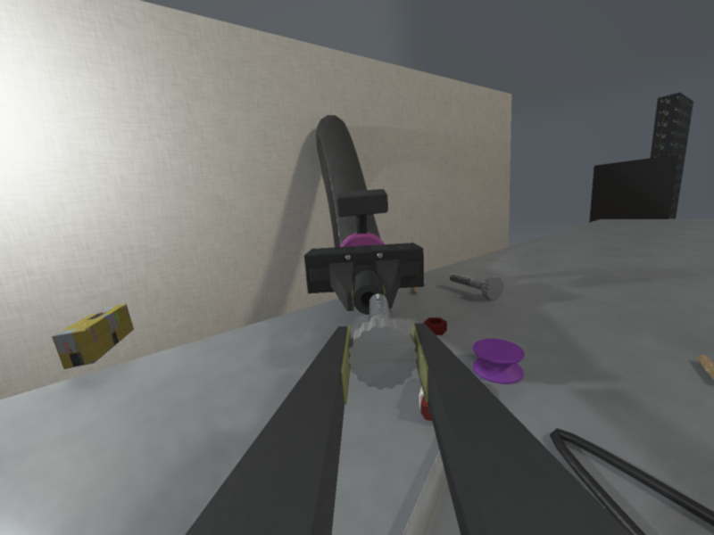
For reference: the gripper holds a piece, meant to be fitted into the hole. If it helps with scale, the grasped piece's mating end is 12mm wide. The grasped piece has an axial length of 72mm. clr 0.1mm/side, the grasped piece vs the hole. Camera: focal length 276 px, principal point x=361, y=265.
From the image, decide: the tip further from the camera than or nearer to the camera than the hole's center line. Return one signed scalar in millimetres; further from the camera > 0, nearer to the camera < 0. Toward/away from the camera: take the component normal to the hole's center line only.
0
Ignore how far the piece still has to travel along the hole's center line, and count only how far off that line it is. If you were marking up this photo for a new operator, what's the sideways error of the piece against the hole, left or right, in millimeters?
Right, 6 mm
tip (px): x=378, y=302
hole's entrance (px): x=369, y=299
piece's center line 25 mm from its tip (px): x=379, y=316
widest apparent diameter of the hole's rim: 17 px
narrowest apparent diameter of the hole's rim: 17 px
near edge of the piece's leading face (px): x=376, y=293
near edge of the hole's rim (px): x=367, y=291
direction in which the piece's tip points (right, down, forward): [0.03, -0.19, 0.98]
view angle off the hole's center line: 18°
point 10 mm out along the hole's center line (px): x=369, y=304
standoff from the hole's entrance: 9 mm
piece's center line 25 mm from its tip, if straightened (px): x=381, y=316
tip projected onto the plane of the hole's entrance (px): x=377, y=298
